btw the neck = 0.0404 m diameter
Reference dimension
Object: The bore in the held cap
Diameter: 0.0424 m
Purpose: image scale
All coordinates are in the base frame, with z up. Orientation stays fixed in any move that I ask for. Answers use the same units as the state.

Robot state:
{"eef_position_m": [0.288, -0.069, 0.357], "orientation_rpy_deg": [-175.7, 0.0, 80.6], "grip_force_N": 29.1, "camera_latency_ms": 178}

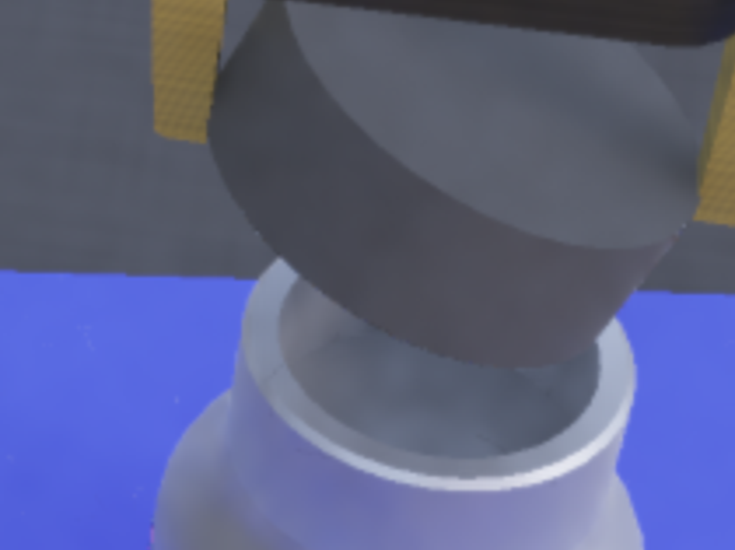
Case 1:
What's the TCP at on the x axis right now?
0.288
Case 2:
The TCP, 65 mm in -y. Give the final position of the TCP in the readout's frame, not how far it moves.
[0.288, -0.134, 0.357]
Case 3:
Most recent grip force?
29.1 N
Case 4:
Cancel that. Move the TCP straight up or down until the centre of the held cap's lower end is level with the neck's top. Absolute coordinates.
[0.288, -0.069, 0.342]
